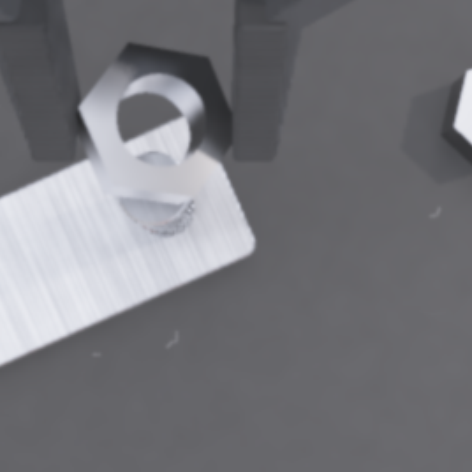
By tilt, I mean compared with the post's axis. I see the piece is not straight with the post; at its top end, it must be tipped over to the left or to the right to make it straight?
It must be tipped to the left.
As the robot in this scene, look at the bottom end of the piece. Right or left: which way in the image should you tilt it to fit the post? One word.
right
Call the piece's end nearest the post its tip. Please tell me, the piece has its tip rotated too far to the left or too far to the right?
Too far to the left.
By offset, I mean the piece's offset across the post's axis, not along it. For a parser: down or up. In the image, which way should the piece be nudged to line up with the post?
down
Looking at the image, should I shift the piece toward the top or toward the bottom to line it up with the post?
Shift it toward the bottom of the image.
